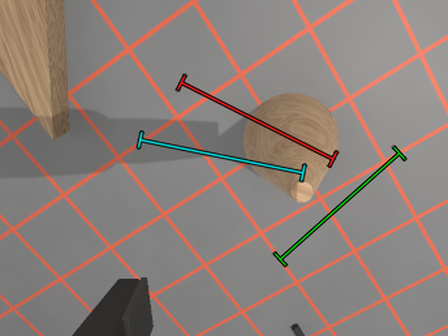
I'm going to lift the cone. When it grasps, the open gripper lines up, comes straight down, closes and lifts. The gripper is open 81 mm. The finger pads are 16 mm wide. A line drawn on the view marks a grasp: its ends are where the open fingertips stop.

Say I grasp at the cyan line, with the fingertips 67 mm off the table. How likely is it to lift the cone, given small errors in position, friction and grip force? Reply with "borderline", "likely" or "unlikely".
unlikely
